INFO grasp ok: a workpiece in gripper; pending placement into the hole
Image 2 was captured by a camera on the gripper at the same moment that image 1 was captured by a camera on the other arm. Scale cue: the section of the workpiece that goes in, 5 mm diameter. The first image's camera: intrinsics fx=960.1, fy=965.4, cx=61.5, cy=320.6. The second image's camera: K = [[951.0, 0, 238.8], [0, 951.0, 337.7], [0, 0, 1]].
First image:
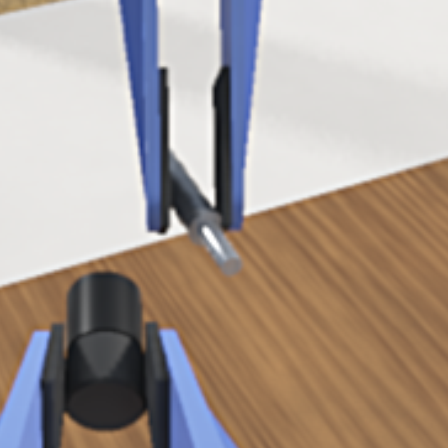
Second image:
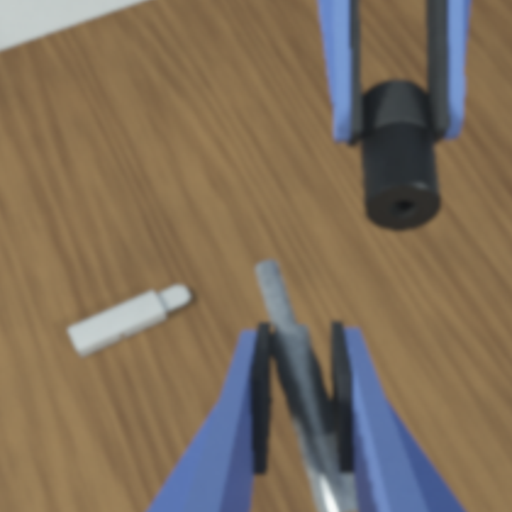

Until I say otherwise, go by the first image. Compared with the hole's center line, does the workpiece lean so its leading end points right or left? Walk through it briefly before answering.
Leading end at (232, 266)
30 mm back along its center line: (186, 199)
If it were straight, that would be at (219, 183)
The difference has a component of 33.8 px left
At about 4.18 px/mm, that's 33.8 / 4.18 = 8.1 mm
Its back end leans asin(8.1 / 30) = 16° that way, so its leading end points right
Final answer: right
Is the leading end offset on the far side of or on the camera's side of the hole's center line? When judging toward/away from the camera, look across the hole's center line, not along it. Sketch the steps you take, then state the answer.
The first image: leading end at (232, 266), hole at (104, 297)
The second image: leading end at (266, 266), hole at (402, 209)
Let g be the gap along the axis, d the offset away from the first image's camera, and s the offset to the right in the first image
s ≈ 27.7 mm
In the first image it looks 6.4 mm out along the axis: 0.69 g - 0.72 d + 0.07 s = 6.4
In the second image it looks 8.4 mm out along the axis: 0.78 g + 0.6 d - 0.15 s = 8.4
Solving: g = 12.0 mm, d = 5.3 mm
Final answer: far side
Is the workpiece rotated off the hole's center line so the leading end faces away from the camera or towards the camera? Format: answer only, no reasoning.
towards
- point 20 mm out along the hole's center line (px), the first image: (103, 236)
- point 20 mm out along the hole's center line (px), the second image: (410, 290)
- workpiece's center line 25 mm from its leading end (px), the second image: (300, 376)
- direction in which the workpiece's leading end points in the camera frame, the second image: [-0.25, -0.88, 0.41]
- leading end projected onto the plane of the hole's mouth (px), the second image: (266, 220)
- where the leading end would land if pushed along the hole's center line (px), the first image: (237, 304)
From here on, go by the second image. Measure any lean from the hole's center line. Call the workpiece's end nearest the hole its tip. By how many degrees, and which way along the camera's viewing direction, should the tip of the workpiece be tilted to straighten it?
8° away from the camera
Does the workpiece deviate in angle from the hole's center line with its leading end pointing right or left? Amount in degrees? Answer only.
left, 15 degrees
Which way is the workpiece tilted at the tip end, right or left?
Left
